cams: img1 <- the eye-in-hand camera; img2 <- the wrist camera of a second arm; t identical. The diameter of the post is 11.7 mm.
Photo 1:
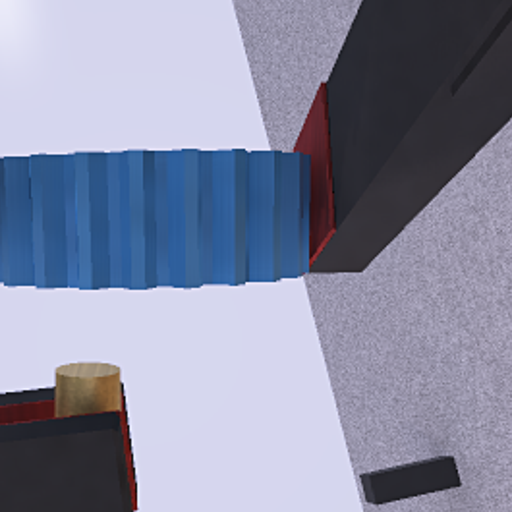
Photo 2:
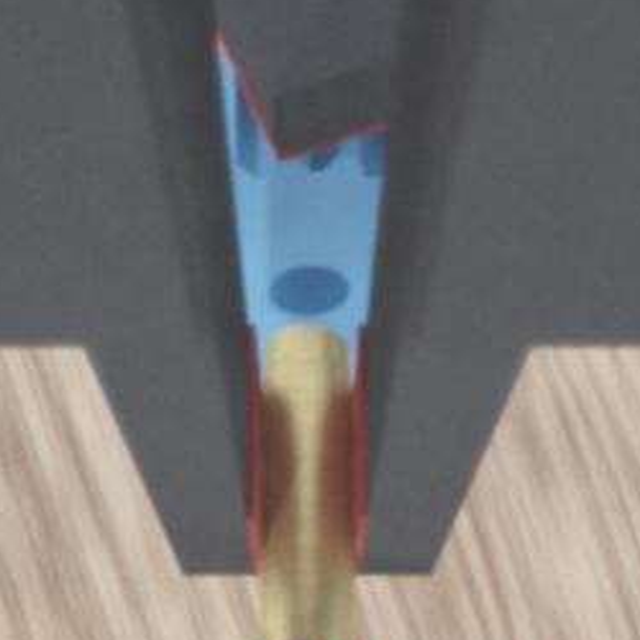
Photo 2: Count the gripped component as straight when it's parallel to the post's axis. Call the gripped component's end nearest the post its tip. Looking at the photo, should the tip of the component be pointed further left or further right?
It should be pointed further left.
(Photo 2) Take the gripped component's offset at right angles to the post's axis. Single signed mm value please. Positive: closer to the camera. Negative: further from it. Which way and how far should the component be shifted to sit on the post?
10.1
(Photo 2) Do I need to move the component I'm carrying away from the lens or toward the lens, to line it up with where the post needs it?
I need to move it toward the lens.
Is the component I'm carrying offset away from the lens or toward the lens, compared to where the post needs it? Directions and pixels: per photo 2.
It's offset away from the lens.
